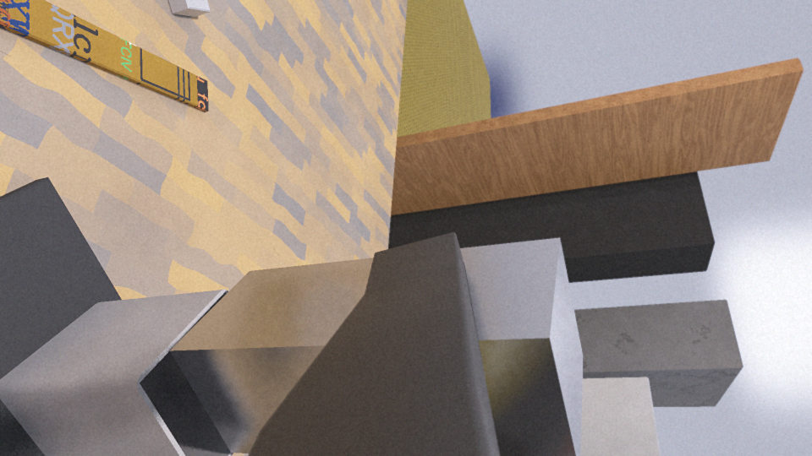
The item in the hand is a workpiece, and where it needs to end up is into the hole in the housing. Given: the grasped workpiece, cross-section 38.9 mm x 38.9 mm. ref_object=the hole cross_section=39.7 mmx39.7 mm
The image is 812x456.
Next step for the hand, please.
Swing the workpiece's tail end 3° away from the viewer, pivoting on its leading end. Move the workpiece 7.9 mm toward the bottom of the picture and 7.3 mm toward the viewer. Then slide it straight in.
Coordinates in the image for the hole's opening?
(216, 384)
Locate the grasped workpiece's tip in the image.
(240, 357)
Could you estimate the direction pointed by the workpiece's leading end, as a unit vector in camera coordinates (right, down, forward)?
[-0.91, 0.12, 0.39]
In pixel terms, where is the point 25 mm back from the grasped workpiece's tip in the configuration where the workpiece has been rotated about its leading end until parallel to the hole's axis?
(310, 353)
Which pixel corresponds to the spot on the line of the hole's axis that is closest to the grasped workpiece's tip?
(223, 384)
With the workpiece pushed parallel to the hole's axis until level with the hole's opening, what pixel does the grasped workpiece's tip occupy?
(234, 357)
